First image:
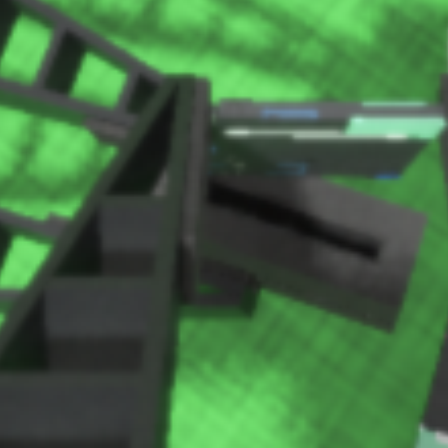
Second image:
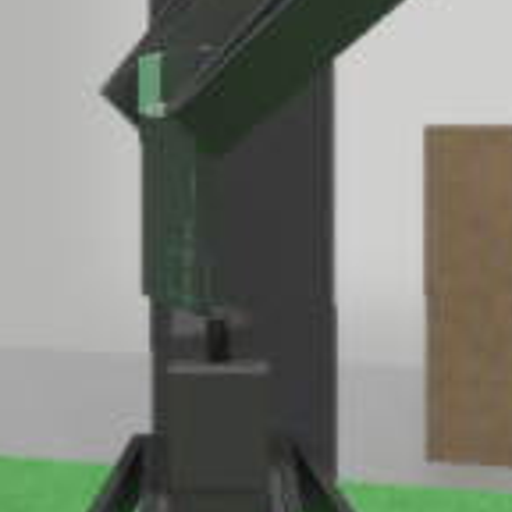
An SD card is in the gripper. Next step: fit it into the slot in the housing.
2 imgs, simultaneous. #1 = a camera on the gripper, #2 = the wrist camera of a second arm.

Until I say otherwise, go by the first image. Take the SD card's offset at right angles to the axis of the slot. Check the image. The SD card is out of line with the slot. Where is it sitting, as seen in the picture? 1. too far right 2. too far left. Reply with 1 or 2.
1

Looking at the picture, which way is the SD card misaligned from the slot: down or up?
Up

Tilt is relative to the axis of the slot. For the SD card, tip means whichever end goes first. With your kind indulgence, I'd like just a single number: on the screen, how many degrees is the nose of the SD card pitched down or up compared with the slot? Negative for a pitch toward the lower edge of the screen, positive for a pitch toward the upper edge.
+2°

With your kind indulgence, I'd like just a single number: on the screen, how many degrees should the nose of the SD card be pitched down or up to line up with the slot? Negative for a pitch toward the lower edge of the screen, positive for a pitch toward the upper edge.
-2°

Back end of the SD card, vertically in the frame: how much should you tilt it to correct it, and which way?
2°, up

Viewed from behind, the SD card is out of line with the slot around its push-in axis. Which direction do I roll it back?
Clockwise

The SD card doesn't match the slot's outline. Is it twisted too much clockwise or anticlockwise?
anticlockwise

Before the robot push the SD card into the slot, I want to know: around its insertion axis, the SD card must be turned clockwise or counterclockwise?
Clockwise

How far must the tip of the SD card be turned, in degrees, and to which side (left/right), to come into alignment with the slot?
6 degrees, right

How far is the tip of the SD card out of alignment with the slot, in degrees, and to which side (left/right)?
6 degrees, left

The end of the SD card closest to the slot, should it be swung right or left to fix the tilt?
It should be swung right.
